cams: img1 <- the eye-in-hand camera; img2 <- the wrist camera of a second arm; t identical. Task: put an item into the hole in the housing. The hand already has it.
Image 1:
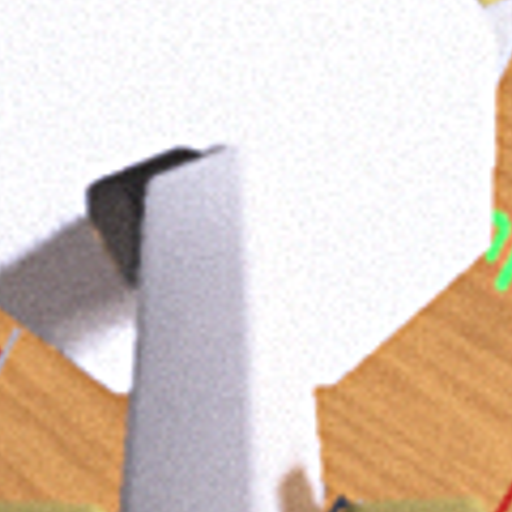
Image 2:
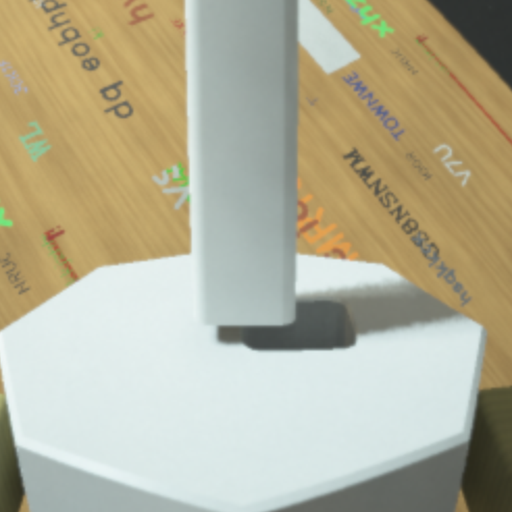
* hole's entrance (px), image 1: x=162, y=219
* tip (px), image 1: x=221, y=208
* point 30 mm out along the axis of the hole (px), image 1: x=148, y=426
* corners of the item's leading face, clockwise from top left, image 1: x=140, y=182, x=252, y=137, x=300, y=234, x=192, y=276
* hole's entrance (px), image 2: x=298, y=322
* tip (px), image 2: x=244, y=302
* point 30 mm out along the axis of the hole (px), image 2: x=301, y=46
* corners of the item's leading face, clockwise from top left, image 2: x=199, y=282, x=290, y=282, x=296, y=324, x=193, y=325
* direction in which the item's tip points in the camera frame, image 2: [0.01, 0.98, 0.18]
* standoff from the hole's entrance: 2.6 mm
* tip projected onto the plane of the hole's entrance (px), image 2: x=245, y=323
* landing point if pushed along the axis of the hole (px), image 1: x=221, y=194
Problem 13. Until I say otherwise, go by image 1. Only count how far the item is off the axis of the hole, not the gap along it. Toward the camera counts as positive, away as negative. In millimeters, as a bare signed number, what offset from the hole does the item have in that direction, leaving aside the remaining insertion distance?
2.7
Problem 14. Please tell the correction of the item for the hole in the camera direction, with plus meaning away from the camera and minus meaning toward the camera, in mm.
+2.7 mm
